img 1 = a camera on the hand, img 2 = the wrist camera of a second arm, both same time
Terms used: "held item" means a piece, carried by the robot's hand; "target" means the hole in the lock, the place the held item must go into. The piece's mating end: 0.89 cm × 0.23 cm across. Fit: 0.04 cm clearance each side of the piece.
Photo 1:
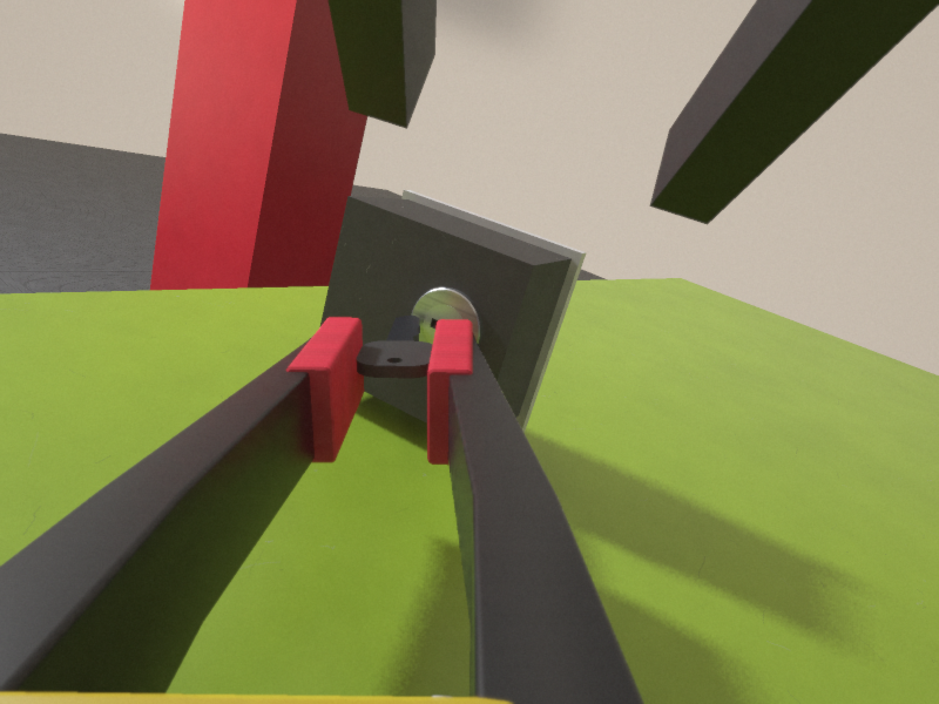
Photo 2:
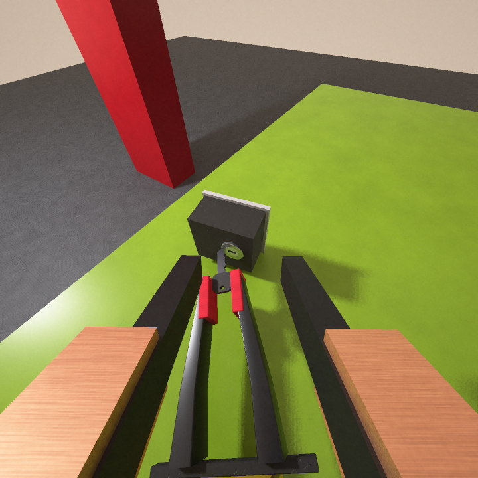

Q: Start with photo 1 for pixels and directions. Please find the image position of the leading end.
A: [410, 318]
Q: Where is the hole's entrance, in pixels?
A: [443, 327]
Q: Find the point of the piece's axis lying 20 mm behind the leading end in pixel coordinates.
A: [404, 337]
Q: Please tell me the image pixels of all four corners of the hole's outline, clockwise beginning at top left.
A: [432, 317], [458, 329], [455, 338], [429, 326]
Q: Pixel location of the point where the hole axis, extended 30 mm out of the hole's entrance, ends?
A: [391, 344]
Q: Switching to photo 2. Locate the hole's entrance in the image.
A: [232, 251]
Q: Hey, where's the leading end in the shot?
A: [221, 249]
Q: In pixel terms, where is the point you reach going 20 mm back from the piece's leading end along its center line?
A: [222, 266]
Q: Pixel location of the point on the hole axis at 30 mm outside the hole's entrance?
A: [219, 276]
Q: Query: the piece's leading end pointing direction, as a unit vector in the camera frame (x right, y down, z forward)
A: [-0.08, -0.80, 0.60]
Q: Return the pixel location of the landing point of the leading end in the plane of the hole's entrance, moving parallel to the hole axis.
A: [221, 249]
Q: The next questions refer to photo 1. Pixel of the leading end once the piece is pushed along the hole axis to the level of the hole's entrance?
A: [412, 318]
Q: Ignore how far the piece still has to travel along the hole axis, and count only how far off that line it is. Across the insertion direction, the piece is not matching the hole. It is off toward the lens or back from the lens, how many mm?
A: Back from the lens, 10.3 mm.
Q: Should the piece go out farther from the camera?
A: No
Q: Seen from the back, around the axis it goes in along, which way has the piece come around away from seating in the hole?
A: Counterclockwise
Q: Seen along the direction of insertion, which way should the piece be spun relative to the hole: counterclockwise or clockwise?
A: It should be spun clockwise.
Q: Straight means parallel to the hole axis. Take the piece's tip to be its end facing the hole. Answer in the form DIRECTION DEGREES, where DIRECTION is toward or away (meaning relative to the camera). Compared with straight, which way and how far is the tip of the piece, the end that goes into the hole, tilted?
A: away 23
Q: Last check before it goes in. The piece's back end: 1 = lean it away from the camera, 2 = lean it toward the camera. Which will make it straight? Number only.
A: 1
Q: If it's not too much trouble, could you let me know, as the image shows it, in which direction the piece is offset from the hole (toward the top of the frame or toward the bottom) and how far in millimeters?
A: Toward the top of the frame, 5.6 mm
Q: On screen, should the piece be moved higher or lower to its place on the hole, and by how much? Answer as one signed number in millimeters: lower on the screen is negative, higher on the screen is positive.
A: -5.6 mm
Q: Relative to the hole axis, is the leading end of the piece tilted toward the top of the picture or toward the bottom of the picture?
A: up
